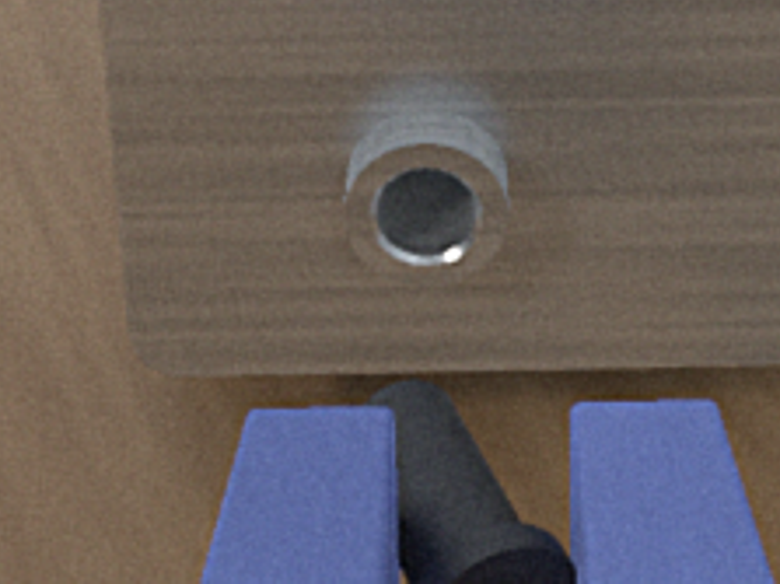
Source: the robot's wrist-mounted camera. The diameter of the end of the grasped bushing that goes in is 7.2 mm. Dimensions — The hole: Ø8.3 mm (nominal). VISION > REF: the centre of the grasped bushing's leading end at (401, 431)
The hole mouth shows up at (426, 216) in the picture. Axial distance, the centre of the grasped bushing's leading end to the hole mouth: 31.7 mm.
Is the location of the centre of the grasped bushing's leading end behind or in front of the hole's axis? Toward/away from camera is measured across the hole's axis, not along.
in front
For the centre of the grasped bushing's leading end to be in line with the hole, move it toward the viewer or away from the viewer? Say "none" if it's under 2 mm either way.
away
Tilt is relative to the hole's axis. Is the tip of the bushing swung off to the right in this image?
No.
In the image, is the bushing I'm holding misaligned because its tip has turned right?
No
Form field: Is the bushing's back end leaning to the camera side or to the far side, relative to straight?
The back end leans 3° to the camera side.
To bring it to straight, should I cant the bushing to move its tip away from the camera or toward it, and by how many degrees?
Tip toward the camera, 3°
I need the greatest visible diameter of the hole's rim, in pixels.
102
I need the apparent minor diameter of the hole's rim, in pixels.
87
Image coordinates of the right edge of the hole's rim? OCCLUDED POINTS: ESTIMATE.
(476, 218)
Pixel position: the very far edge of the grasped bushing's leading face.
(400, 480)
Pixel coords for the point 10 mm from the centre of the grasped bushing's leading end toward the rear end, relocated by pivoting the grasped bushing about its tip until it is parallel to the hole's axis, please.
(395, 552)
